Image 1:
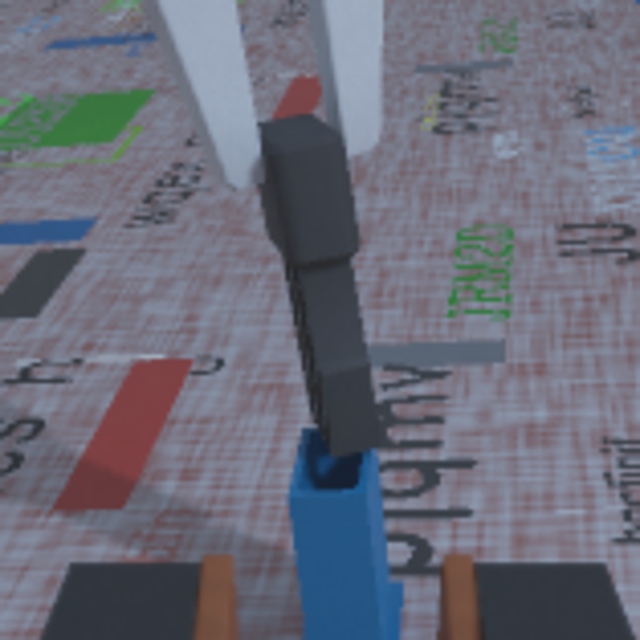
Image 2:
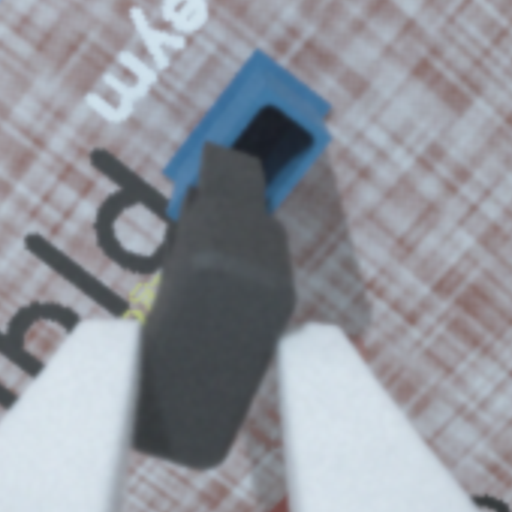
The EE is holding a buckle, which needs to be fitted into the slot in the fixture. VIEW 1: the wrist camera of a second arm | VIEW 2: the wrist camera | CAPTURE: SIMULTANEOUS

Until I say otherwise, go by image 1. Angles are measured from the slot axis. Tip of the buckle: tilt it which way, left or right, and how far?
3° to the left
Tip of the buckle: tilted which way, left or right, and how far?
3° to the right
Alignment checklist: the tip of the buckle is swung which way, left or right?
right
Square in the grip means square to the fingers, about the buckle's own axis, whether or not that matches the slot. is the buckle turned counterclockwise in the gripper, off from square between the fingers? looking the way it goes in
no
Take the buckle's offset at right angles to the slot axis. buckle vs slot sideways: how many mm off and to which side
2.4 mm, right
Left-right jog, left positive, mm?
2.4 mm
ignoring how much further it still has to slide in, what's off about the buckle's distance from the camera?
it's too far
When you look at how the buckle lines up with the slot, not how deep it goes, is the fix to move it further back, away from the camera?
No
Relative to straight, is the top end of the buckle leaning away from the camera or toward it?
It leans 5 degrees away from the camera.
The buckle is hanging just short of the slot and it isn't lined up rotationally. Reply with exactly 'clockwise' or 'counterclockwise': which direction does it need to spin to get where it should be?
clockwise
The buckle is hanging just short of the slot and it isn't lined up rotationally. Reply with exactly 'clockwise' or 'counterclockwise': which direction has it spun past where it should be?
counterclockwise
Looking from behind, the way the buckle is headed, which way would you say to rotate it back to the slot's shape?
Clockwise.
